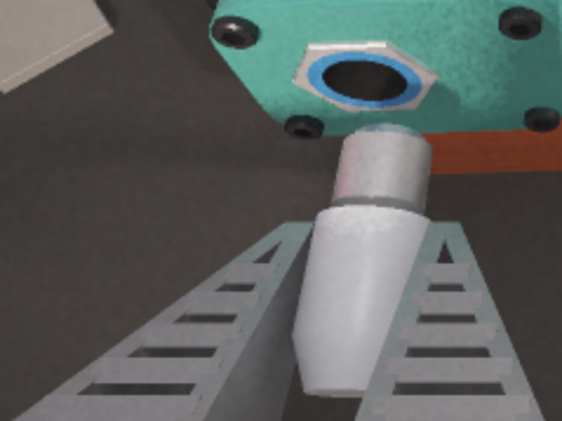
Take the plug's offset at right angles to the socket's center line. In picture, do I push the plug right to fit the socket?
No
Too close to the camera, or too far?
Too close.
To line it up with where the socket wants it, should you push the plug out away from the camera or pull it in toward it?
Push out
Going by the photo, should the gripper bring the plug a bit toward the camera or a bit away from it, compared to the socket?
A bit away from the camera, 5.2 mm.
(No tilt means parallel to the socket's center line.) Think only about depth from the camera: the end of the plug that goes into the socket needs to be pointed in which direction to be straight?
Away from the camera
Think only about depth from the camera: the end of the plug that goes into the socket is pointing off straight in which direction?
Toward the camera
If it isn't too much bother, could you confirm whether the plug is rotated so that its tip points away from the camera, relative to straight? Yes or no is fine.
No
